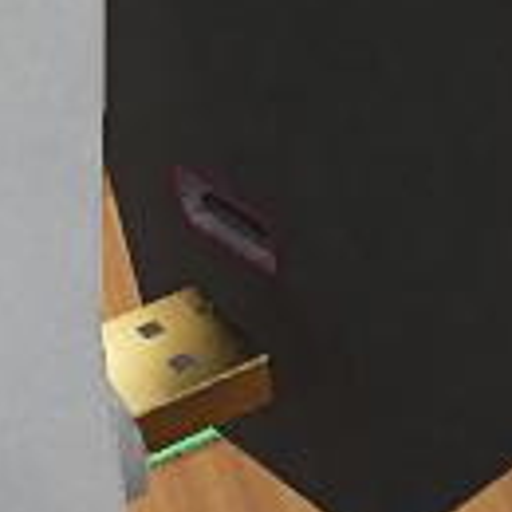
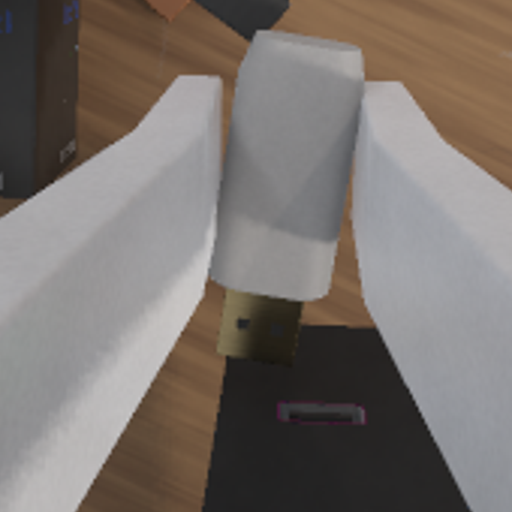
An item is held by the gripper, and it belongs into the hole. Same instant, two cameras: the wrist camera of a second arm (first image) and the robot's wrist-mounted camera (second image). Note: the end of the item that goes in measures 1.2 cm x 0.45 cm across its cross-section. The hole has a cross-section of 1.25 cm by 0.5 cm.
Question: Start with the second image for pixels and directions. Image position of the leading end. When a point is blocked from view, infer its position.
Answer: x=254, y=354
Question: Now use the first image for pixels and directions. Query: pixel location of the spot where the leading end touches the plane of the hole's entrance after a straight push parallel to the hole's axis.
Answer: x=307, y=295
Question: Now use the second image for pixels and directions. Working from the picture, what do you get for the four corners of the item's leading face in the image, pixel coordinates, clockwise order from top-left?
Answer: x=217, y=340, x=293, y=353, x=292, y=368, x=215, y=355
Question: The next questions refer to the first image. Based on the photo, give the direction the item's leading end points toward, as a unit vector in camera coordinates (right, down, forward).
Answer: [0.82, -0.39, 0.42]
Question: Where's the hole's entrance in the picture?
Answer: x=225, y=219
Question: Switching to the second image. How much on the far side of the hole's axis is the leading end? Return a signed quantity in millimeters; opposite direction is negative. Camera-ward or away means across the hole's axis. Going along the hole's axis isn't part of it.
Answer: 3
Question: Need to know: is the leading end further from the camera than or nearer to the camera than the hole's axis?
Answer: further
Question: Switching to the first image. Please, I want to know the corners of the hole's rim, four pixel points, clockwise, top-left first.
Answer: x=176, y=168, x=266, y=223, x=275, y=272, x=187, y=216
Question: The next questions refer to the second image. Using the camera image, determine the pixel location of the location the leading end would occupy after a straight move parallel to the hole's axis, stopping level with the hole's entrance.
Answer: x=253, y=400
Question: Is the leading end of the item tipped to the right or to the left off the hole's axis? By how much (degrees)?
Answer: left, 8°
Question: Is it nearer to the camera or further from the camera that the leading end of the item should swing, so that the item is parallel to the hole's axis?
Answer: nearer
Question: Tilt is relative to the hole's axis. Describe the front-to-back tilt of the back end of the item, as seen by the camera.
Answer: Leaning toward the camera
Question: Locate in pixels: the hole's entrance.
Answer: x=321, y=413
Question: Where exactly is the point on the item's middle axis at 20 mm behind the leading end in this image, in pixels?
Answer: x=275, y=232
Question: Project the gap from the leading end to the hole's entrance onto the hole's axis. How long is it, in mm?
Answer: 8 mm
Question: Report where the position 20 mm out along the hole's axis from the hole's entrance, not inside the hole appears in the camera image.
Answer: x=325, y=286
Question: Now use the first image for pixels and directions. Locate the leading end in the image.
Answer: x=234, y=340
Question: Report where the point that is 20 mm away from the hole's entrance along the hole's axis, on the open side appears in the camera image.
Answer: x=22, y=333
